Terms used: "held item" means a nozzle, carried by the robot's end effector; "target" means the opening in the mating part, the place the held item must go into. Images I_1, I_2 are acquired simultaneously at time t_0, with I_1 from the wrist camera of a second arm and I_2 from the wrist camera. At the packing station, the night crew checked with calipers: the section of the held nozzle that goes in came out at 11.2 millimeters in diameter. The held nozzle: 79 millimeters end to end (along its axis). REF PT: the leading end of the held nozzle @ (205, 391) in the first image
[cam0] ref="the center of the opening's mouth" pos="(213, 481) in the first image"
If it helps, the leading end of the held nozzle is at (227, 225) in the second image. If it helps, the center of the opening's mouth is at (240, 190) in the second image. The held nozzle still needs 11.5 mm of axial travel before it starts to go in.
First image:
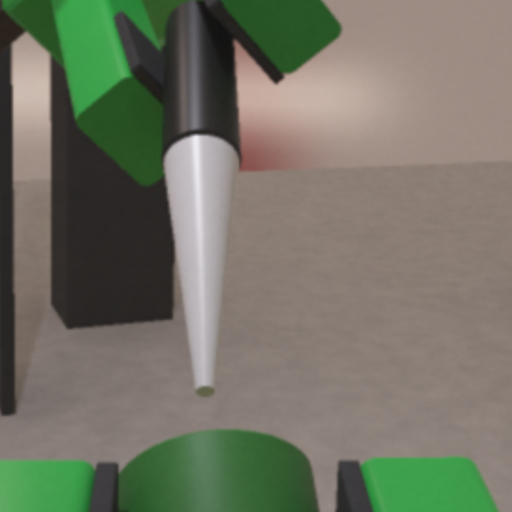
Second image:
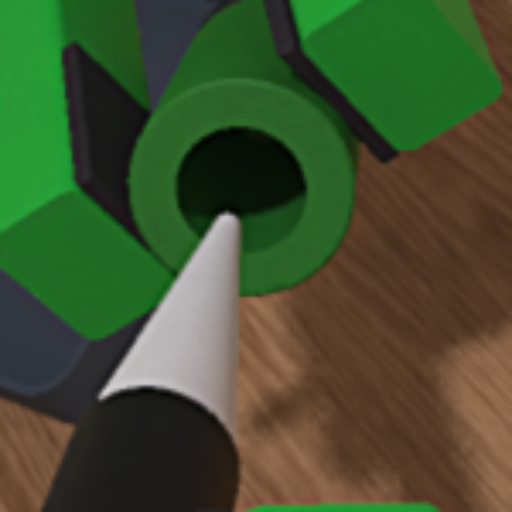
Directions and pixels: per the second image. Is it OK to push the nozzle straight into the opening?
Not yet. Swing the nozzle's back end 5° nearer to the camera, pivoting on its tip. Then slide it straight in.
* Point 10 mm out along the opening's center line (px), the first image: (206, 403)
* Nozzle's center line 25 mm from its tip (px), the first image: (202, 241)
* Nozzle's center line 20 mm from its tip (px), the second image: (197, 323)
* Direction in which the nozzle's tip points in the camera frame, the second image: [0.19, -0.27, 0.94]
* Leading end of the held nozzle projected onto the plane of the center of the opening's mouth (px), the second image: (239, 188)
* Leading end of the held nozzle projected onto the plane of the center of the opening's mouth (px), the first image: (214, 480)
